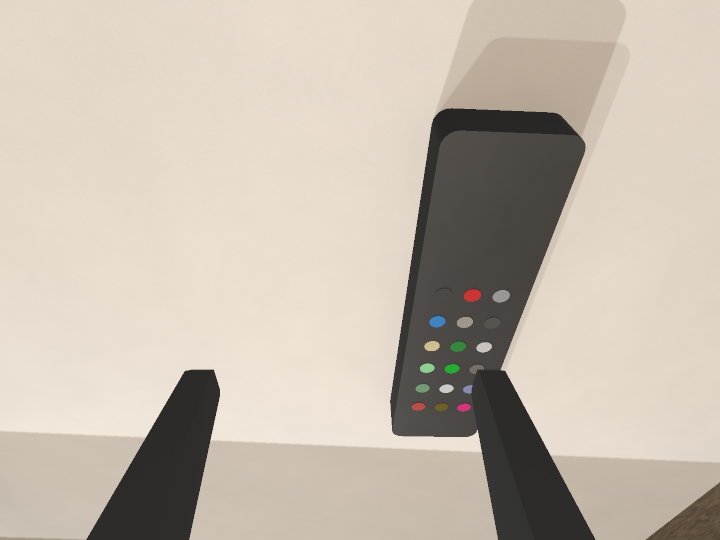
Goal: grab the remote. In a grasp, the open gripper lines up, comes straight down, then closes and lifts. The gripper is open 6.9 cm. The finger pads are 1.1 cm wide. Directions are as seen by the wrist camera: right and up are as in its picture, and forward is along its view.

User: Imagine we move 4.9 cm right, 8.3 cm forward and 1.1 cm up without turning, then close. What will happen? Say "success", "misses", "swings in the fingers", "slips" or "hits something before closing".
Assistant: success

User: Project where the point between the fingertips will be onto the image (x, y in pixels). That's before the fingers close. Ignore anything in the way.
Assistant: (460, 310)
